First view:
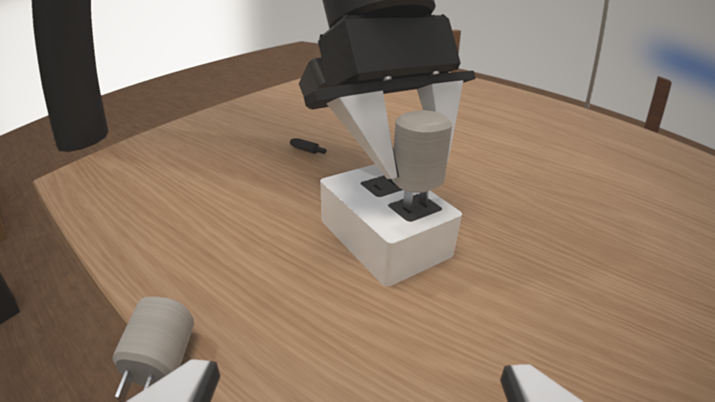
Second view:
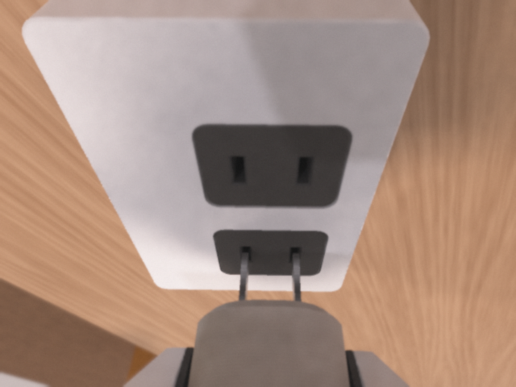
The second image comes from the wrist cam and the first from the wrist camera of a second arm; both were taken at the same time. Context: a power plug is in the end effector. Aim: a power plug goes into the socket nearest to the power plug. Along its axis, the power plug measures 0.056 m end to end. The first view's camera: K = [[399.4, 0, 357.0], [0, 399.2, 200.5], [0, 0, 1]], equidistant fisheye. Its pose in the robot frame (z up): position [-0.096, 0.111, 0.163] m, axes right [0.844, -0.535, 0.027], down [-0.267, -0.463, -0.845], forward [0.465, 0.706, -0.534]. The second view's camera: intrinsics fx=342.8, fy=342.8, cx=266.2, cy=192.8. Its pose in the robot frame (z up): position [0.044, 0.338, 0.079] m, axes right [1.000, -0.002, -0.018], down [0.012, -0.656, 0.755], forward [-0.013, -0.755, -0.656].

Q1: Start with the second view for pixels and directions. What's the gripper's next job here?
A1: It's lined up and straight, so guide it straight in.
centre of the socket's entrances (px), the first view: x=415, y=206
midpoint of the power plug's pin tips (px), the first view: x=415, y=205
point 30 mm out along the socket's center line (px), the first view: x=420, y=162
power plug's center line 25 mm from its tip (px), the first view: x=419, y=168
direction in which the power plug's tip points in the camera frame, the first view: [-0.03, 0.85, 0.53]
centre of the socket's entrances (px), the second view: x=270, y=255
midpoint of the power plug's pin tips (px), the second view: x=270, y=258
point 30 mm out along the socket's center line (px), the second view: x=268, y=384
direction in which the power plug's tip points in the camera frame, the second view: [0.02, -0.75, 0.66]
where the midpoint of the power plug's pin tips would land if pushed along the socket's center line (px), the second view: x=270, y=254
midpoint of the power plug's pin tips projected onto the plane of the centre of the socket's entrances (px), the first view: x=414, y=206
